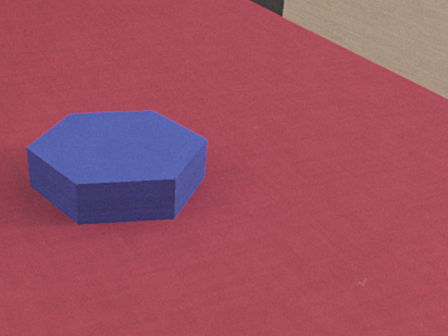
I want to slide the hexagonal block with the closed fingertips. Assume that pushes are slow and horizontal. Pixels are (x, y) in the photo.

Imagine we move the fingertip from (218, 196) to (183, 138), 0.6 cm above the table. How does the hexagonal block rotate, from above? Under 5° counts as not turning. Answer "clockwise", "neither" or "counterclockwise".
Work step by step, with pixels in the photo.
In the photo, it goes mostly up.
The center of mass is at (118, 162). Projected to the push's height, it's at (118, 171).
The push's line passes right of the center of mass.
Pushing up, right of the center of mass, turns it counterclockwise.
Answer: counterclockwise
